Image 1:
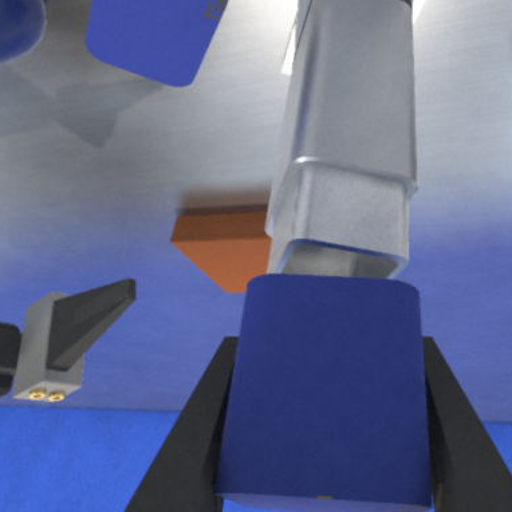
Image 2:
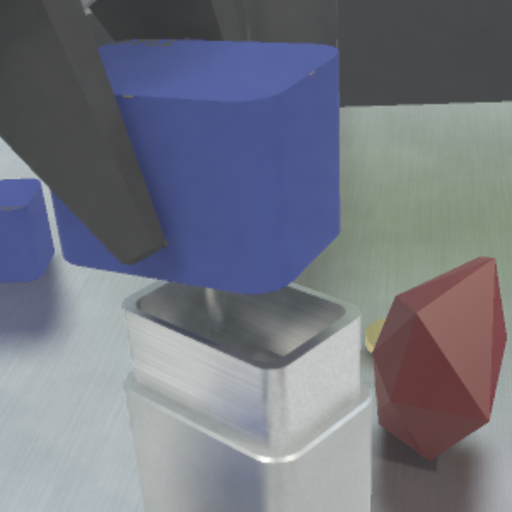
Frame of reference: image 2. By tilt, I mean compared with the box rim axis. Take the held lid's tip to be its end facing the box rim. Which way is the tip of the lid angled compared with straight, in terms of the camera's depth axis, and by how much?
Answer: Toward the camera, 2°

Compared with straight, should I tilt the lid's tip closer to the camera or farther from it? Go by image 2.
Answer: Farther from the camera.

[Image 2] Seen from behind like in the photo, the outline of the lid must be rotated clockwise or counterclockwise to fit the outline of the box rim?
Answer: clockwise

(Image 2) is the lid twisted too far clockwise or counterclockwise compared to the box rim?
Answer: counterclockwise

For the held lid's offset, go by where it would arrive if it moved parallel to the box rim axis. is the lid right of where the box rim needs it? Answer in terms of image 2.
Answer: no

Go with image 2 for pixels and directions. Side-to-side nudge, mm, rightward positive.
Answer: 5.7 mm

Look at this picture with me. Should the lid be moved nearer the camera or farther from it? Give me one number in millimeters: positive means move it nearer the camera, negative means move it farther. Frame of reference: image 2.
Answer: +5.4 mm

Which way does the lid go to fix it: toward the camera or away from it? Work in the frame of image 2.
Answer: Toward the camera, 5.4 mm.
